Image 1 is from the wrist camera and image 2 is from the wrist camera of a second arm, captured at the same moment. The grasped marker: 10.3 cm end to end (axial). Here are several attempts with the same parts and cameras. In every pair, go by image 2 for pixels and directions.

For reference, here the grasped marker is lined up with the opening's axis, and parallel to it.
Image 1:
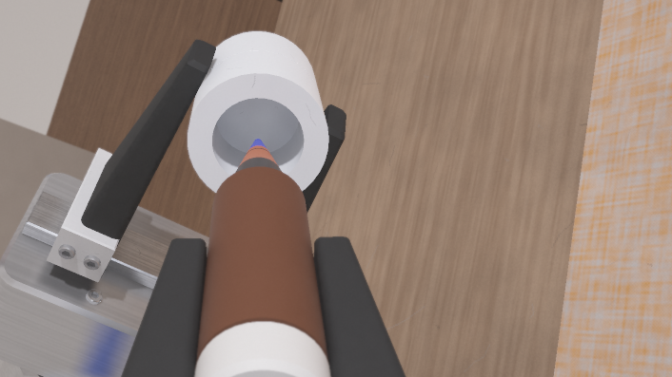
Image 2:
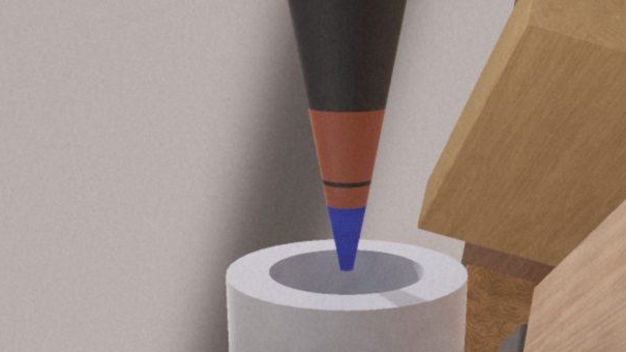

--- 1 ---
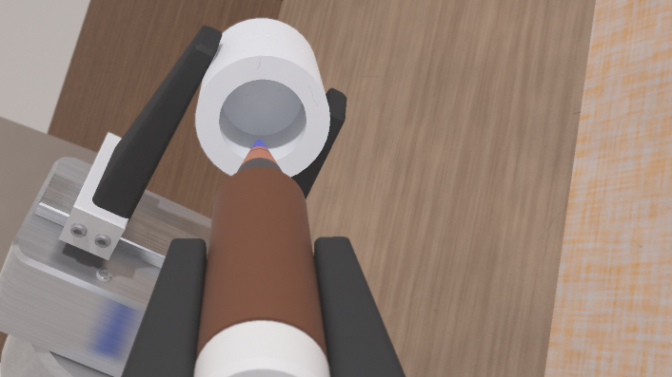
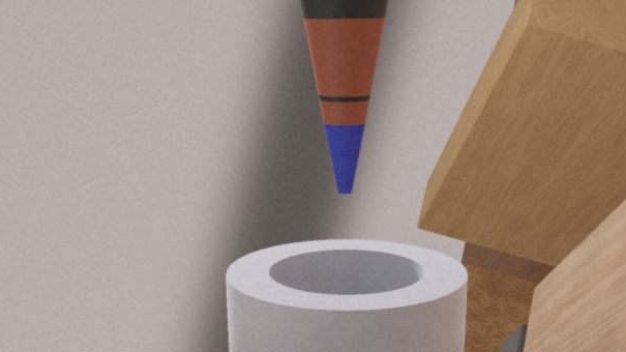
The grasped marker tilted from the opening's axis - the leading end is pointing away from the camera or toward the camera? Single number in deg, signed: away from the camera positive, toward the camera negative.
0

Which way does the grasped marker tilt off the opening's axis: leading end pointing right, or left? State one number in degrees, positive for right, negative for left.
0

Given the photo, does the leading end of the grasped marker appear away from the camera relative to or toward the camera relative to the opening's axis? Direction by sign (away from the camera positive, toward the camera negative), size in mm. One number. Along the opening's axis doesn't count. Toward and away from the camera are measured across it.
-1.7
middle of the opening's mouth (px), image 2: (346, 270)

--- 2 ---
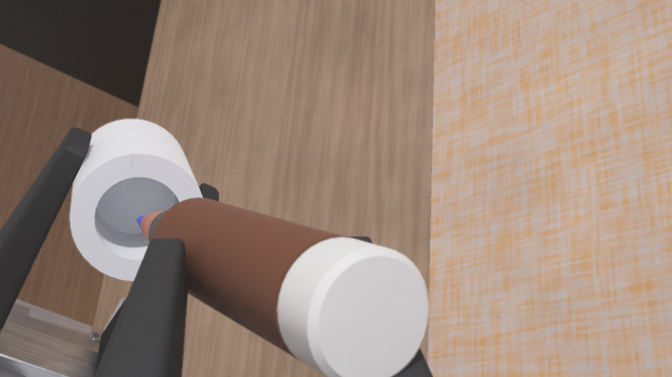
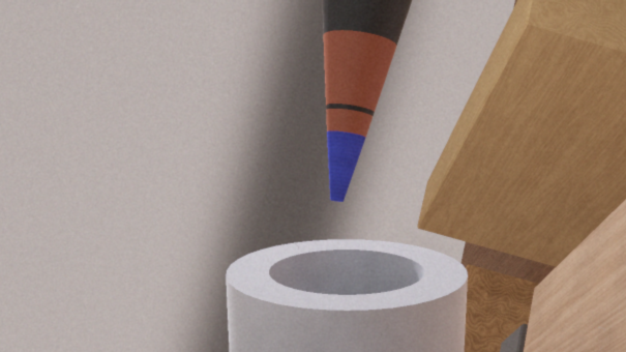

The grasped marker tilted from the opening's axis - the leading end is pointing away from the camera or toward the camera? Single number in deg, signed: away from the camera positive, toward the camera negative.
-16

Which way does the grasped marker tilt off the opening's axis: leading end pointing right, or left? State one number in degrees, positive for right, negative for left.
-8

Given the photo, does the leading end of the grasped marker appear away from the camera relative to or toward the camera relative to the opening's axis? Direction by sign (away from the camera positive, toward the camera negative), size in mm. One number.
2.7
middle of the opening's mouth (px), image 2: (346, 270)

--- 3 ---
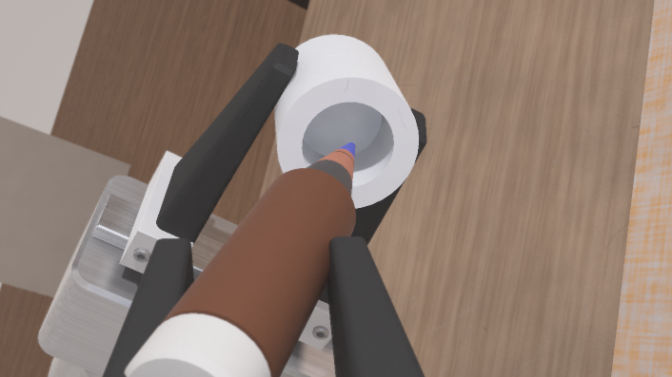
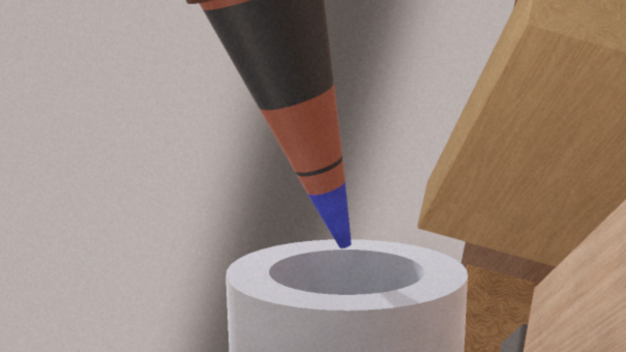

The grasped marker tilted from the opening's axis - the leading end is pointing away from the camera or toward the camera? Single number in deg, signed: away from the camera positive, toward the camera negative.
9

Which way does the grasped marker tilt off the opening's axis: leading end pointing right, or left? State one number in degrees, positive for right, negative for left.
17

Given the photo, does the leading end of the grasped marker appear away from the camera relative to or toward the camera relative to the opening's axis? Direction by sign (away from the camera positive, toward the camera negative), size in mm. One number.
1.3
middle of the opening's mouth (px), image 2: (346, 270)
